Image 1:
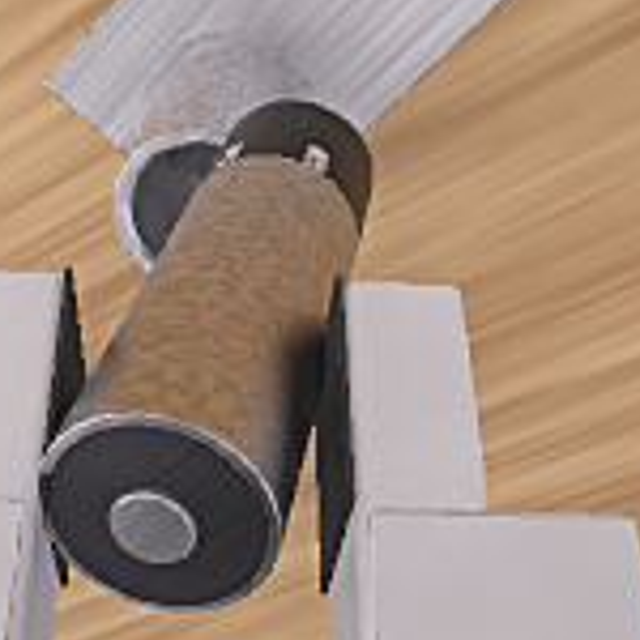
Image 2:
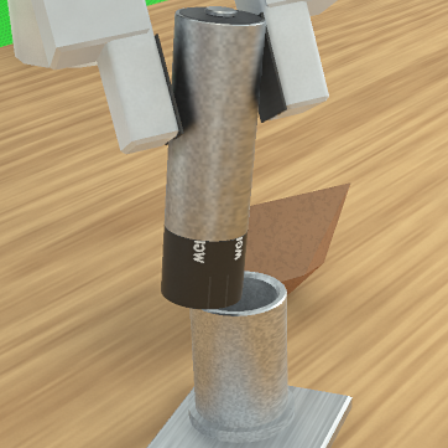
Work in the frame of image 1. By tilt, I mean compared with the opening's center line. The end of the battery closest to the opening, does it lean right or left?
It leans right.

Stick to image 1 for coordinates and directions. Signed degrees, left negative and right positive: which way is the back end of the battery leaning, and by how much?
-7°

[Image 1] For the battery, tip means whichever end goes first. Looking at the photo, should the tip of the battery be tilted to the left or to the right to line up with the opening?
To the left.

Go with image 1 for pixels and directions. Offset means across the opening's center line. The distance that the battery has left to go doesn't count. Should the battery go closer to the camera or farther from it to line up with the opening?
Farther

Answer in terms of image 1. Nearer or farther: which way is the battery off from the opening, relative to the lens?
Nearer

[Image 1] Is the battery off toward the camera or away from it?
toward

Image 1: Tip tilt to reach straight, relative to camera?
2° away from the camera.

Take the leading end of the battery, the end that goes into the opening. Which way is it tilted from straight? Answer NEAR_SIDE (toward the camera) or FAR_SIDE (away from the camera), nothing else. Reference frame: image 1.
NEAR_SIDE

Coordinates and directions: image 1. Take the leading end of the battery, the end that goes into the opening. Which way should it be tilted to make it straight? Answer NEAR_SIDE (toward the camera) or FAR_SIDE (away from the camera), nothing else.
FAR_SIDE

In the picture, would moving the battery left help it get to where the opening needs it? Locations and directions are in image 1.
Yes
